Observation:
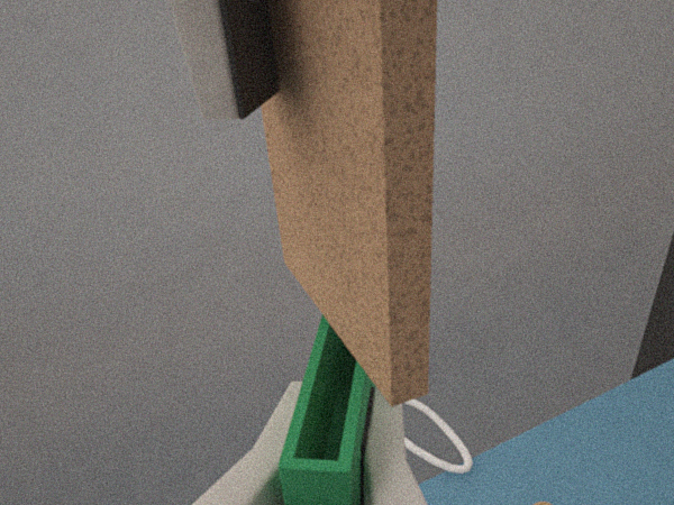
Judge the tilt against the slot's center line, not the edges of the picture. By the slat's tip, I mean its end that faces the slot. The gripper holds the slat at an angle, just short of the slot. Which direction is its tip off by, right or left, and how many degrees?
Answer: Right, 2 degrees

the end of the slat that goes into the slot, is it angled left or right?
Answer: right

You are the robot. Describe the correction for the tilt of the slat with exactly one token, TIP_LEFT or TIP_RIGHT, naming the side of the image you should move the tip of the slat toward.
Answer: TIP_LEFT

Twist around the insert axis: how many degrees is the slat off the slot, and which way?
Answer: 30°, counterclockwise

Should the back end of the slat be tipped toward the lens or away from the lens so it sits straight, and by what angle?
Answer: Toward the lens, 3°

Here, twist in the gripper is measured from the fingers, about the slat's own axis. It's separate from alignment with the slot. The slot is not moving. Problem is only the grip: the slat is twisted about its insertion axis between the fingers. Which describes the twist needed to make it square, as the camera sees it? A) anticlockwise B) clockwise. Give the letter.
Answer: B

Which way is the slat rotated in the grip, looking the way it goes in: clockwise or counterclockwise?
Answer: counterclockwise

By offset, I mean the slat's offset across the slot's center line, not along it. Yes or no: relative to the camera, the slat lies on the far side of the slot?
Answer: Yes

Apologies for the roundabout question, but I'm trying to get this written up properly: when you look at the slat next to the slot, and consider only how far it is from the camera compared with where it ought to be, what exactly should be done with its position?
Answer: Move it closer to the camera
